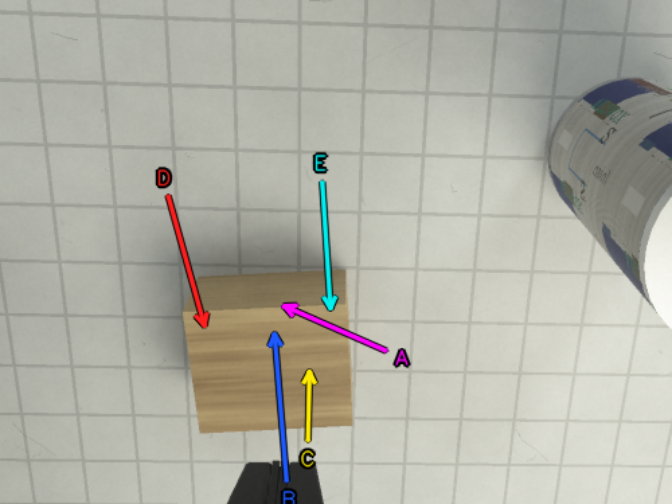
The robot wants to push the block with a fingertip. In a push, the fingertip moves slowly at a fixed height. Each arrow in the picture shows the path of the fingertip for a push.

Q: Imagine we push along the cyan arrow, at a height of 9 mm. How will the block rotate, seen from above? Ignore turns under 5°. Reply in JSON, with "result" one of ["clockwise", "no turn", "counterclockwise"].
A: {"result": "clockwise"}
